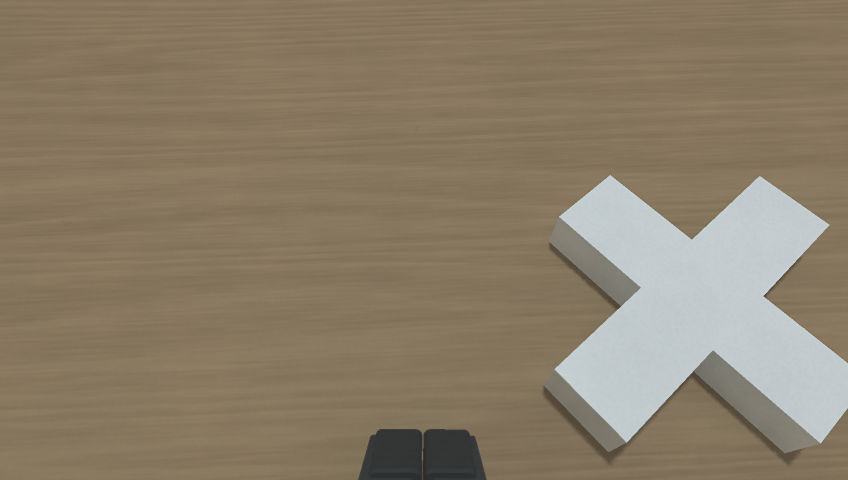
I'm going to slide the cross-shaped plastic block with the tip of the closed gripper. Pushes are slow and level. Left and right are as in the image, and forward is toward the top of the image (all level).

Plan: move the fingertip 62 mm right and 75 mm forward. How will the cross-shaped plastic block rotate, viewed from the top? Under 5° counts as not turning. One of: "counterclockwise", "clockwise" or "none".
clockwise

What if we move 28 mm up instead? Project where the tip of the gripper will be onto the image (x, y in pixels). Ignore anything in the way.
(422, 459)
